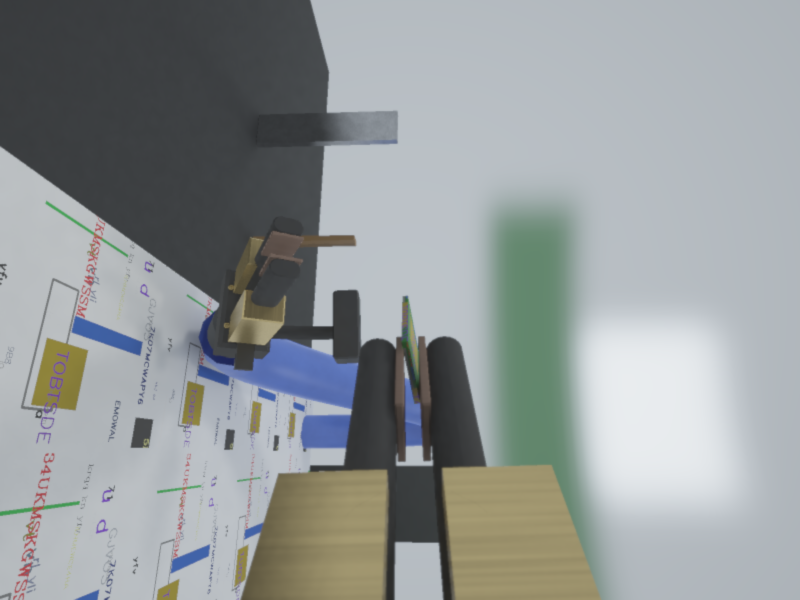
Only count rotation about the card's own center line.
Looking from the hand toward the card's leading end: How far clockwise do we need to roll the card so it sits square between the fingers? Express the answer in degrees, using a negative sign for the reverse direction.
8
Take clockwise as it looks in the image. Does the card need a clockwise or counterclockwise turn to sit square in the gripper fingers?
Clockwise
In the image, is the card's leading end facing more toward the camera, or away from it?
Away
